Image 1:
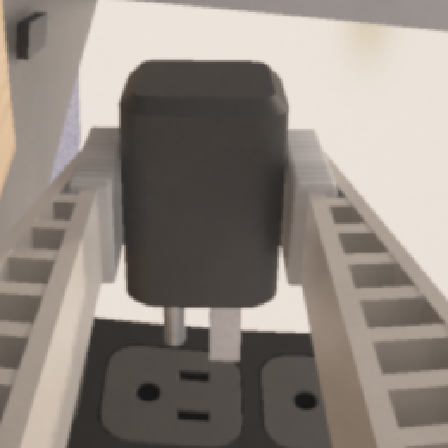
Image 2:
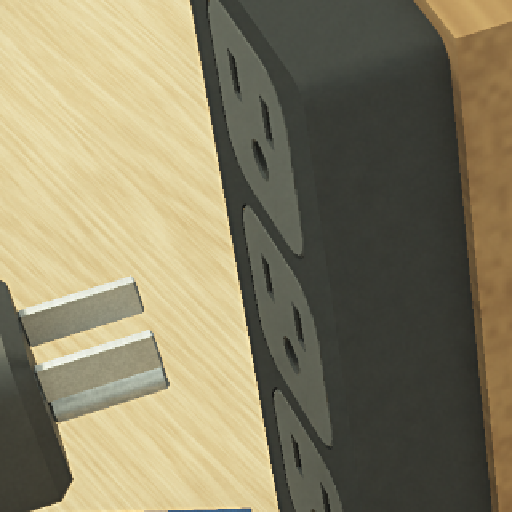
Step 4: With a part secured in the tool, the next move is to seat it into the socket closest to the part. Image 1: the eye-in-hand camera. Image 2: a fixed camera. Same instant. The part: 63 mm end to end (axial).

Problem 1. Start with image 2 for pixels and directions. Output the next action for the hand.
Tilt the part's rear end 8° nearer to the camera, pivoting on its tip. Move the part 3.8 mm toward the bottom of the picture and 3.4 mm further from the camera. Then guide it straight in.
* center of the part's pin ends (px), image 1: (200, 341)
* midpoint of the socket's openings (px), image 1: (172, 393)
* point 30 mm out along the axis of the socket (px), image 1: (181, 308)
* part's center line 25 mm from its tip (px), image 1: (201, 249)
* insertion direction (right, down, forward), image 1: [-0.10, 0.91, 0.40]
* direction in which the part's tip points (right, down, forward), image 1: [-0.02, 0.96, 0.28]
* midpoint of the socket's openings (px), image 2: (287, 327)
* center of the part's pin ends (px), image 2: (156, 345)
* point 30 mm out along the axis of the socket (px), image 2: (98, 391)
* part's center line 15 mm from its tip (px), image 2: (57, 376)
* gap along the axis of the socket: 20.1 mm
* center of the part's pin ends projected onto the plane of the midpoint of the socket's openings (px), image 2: (283, 302)
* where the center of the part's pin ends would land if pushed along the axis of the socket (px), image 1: (193, 395)
